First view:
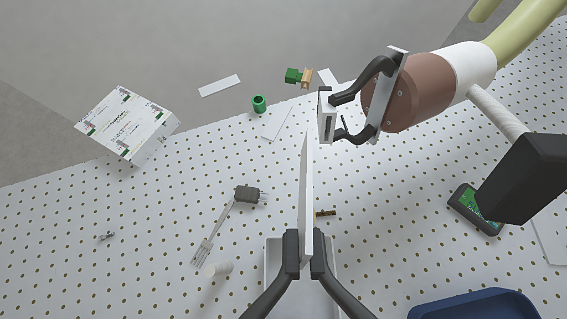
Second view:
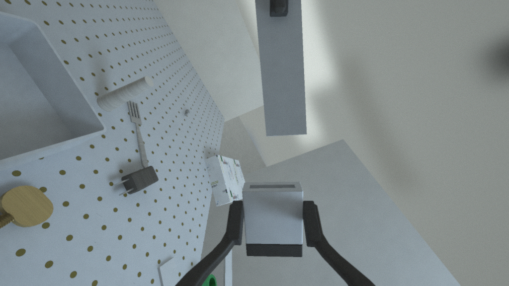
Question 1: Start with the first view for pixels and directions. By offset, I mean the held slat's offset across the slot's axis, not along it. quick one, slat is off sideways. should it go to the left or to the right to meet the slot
to the right
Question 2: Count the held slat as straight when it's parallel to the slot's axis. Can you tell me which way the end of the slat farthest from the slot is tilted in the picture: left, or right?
Left
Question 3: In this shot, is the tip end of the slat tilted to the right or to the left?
It's tilted to the right.
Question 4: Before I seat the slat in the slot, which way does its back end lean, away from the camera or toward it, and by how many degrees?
Away from the camera, by 2 degrees.
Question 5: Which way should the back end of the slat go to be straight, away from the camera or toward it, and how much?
Toward the camera, 2 degrees.
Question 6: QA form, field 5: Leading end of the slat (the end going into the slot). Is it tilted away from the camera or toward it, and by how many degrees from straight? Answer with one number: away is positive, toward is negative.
-2°
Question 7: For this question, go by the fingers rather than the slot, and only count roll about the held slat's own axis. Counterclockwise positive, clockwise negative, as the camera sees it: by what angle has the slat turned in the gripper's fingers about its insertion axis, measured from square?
-12°
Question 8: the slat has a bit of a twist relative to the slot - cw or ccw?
cw
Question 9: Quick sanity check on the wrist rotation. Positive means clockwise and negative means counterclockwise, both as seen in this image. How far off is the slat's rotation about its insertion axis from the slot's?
10°
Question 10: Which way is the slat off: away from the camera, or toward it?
toward
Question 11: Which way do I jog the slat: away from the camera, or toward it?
away
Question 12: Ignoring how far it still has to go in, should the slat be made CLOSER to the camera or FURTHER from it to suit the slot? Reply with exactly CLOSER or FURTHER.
FURTHER
